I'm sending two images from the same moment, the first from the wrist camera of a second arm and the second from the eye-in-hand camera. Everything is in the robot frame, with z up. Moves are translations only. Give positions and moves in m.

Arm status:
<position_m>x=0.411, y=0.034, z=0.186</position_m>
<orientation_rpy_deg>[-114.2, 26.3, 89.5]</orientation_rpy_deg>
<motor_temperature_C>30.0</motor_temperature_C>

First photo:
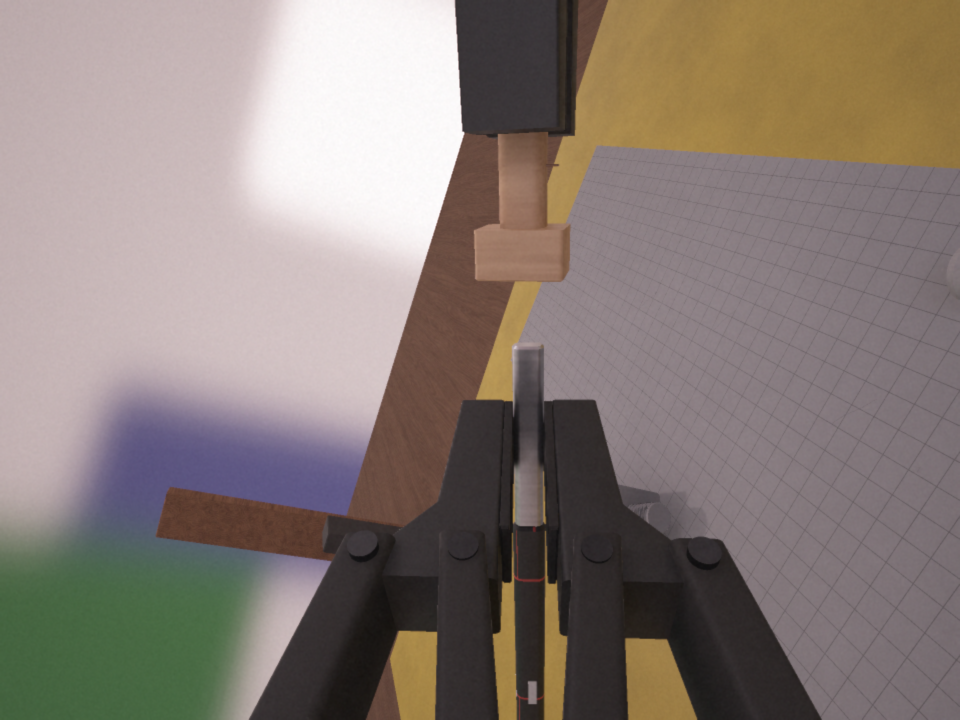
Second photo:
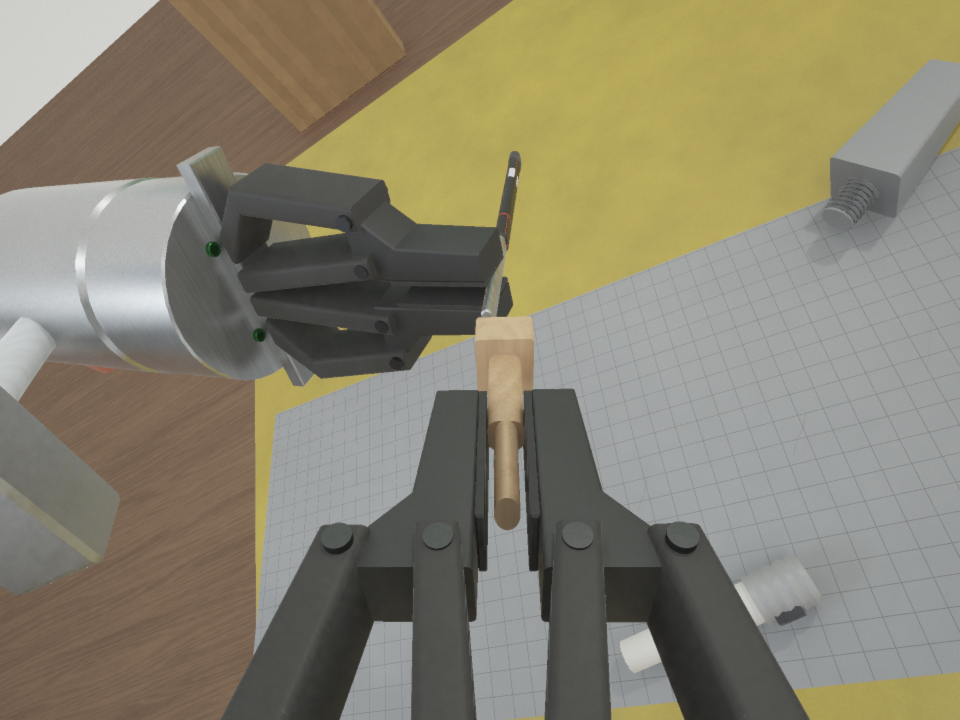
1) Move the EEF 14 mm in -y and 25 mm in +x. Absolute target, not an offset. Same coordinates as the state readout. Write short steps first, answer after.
Now at x=0.411, y=0.034, z=0.186
Move by x=0.025, y=-0.014, z=0.000
x: 0.411 + 0.025 = 0.436
y: 0.034 - 0.014 = 0.020
z: 0.186 + 0.000 = 0.186
Final answer: x=0.436, y=0.020, z=0.186
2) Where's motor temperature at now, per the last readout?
30.0 C
